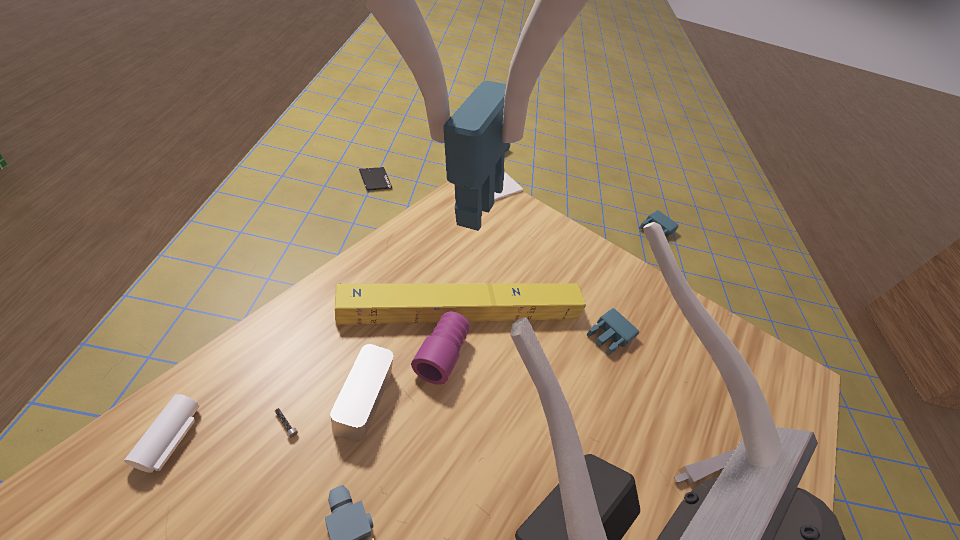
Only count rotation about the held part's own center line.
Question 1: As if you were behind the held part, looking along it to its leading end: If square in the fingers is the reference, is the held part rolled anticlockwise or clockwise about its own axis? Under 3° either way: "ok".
clockwise
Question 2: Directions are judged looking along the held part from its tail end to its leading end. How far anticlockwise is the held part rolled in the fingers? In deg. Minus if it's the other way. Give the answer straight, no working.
-22
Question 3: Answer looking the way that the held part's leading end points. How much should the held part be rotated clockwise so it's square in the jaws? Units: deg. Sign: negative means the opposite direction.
-22
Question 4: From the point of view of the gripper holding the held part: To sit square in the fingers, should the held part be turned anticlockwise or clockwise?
anticlockwise
